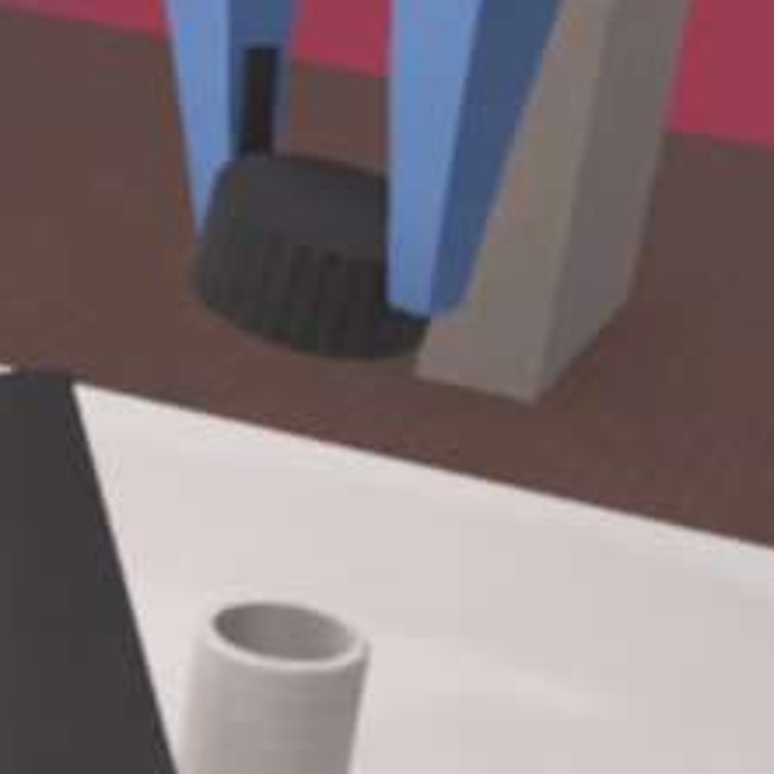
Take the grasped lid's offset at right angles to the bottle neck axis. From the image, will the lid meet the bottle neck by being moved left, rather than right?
No
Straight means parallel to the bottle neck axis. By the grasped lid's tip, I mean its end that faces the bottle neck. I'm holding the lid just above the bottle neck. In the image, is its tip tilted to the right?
No
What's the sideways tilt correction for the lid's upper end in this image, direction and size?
Left, 7°
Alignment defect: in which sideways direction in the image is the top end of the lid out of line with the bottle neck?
Right
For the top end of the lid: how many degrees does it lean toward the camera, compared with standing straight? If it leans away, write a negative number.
+7°
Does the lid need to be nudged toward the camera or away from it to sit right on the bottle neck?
Away from it
